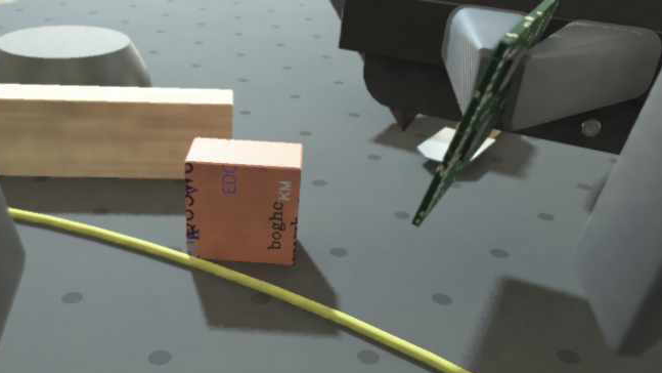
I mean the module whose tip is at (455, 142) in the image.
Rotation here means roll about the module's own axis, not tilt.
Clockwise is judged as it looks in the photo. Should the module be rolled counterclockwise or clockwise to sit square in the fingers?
counterclockwise
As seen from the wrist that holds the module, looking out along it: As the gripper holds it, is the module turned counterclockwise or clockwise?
counterclockwise
